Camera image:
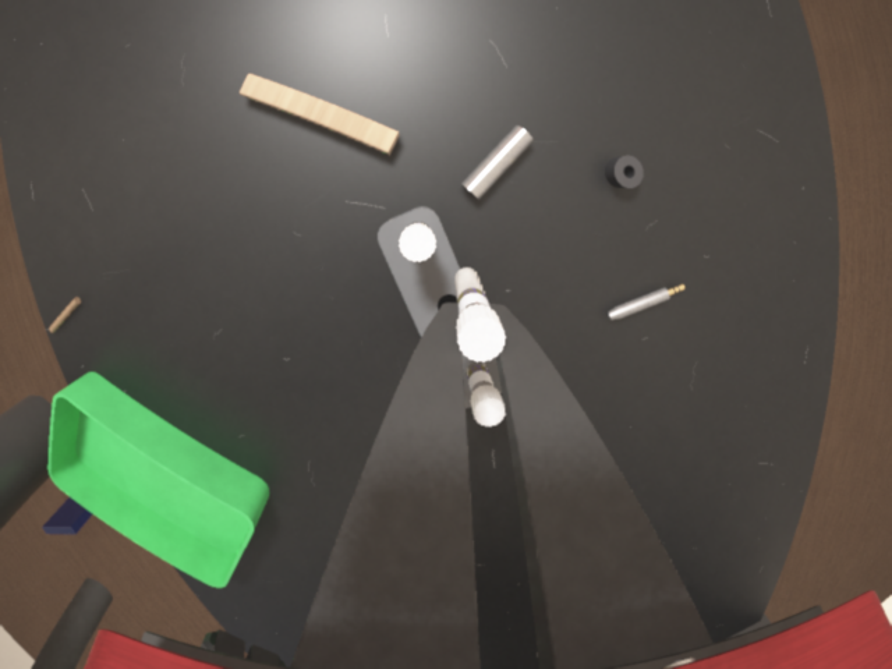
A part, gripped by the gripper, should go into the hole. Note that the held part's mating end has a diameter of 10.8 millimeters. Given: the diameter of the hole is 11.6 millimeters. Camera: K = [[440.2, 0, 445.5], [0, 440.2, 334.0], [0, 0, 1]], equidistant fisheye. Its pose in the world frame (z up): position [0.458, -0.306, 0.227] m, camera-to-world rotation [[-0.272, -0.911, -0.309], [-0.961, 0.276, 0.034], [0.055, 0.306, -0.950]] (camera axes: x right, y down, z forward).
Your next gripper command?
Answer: Tilt the part's tail end 2.5 deg right, pivoting on its tip. Move the part 7.3 mm left and 14.8 mm down in the image. Then slide it straight in.

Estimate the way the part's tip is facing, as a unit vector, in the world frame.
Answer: [0.02, -0.05, -1.00]

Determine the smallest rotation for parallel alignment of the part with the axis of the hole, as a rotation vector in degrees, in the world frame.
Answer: [3, 1, 0]

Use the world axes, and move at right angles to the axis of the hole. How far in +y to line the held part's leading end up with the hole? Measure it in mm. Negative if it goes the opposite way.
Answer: 11.1

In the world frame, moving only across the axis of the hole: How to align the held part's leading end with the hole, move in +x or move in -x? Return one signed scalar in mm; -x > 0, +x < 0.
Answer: 12.3
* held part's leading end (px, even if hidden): [466, 279]
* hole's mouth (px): [449, 305]
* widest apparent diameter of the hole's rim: 24 px
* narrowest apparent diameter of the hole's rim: 23 px
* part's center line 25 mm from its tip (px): [469, 292]
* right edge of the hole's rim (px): [461, 305]
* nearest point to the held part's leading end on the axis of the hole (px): [450, 310]
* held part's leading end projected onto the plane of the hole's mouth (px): [464, 275]
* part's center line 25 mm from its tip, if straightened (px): [472, 290]
